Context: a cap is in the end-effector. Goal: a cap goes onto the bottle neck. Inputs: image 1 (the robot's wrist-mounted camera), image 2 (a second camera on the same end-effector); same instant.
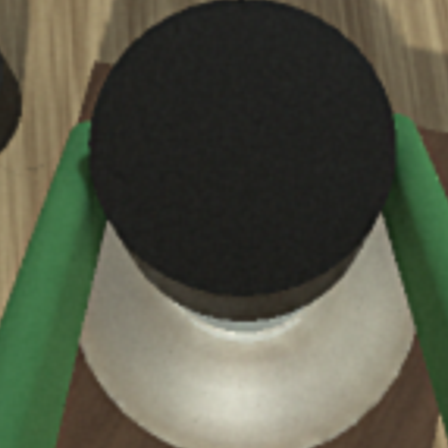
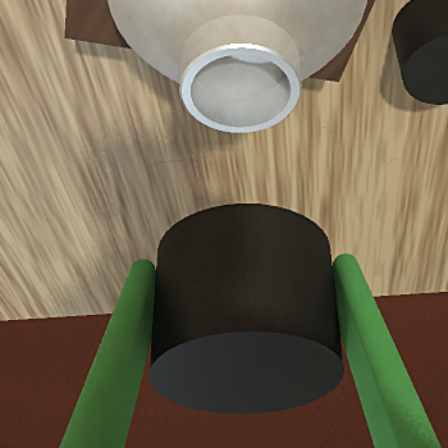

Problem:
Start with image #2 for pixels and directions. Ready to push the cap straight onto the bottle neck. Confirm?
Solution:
Yes. It's lined up and straight, so guide it straight on.
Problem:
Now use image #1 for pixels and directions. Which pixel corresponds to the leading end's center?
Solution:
(243, 193)
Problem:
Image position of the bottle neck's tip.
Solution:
(244, 251)
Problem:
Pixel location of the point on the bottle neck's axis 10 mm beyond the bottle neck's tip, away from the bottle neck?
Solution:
(244, 242)
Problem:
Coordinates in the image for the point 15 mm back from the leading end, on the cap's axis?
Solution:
(243, 168)
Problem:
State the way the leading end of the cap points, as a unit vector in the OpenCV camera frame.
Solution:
[-0.01, 0.40, 0.92]
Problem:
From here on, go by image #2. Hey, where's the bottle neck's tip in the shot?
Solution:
(240, 92)
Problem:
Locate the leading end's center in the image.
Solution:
(244, 254)
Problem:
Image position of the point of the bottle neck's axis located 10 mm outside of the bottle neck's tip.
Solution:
(241, 119)
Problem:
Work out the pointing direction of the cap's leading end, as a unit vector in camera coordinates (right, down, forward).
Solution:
[-0.03, -0.77, 0.64]
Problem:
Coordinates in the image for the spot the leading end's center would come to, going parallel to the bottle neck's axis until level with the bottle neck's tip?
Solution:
(240, 92)
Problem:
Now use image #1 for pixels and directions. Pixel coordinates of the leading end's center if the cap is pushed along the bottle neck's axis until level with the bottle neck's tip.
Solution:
(245, 252)
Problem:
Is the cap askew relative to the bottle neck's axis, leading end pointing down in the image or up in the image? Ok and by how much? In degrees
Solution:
0 degrees
